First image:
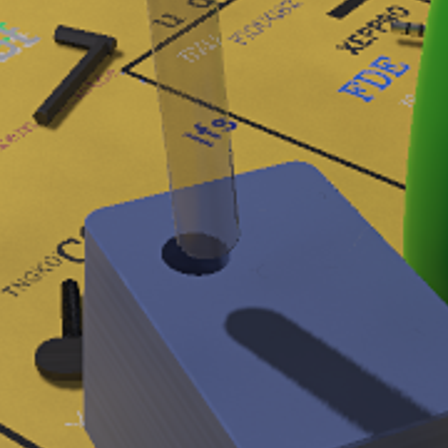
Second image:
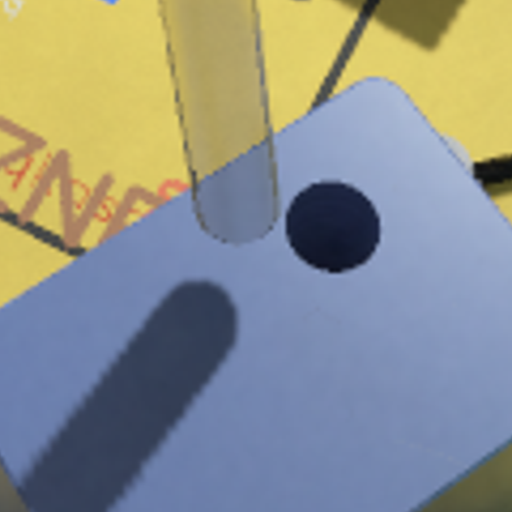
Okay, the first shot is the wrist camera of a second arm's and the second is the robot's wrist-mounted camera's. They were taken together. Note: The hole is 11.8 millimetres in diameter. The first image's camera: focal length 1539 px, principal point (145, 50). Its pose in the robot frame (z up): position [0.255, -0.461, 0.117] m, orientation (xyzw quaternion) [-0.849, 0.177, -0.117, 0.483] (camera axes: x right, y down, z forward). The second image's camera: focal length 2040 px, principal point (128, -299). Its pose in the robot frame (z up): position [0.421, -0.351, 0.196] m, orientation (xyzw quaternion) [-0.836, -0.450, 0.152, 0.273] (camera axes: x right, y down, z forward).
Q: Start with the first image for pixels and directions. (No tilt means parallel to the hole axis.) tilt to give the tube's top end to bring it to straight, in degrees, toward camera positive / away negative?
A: -5°

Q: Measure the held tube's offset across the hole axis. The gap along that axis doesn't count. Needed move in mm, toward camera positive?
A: -12.4 mm

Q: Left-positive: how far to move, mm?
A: 1.9 mm

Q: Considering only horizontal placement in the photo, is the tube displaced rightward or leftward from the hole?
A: It's displaced rightward.
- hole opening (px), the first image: (195, 253)
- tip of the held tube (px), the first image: (208, 239)
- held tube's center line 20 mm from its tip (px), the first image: (197, 140)
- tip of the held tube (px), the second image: (238, 209)
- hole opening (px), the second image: (333, 226)
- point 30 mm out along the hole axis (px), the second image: (352, 121)
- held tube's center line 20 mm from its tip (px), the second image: (225, 118)
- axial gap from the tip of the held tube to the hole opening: 12.6 mm
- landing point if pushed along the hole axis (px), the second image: (234, 249)
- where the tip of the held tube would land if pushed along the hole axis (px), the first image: (204, 301)

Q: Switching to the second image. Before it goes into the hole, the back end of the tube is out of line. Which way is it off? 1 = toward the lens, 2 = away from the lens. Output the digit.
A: 2

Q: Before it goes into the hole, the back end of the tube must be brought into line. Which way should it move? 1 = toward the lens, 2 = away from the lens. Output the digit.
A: 1
